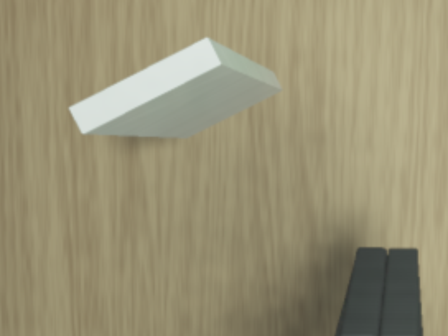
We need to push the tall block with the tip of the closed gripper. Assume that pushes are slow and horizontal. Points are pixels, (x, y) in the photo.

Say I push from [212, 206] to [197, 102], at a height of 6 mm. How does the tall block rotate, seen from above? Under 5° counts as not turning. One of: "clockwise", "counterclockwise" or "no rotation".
clockwise
